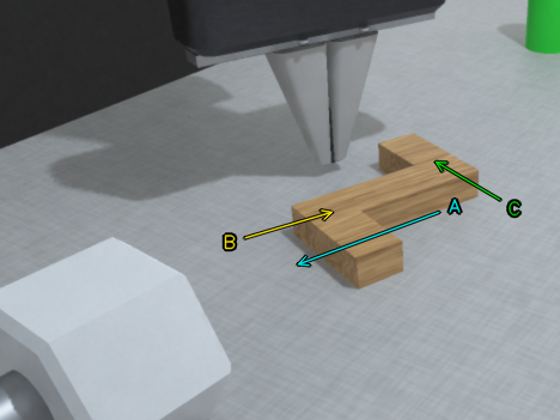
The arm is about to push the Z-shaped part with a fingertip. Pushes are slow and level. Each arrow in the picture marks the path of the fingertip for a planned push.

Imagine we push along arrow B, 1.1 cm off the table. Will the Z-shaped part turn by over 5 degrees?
No.
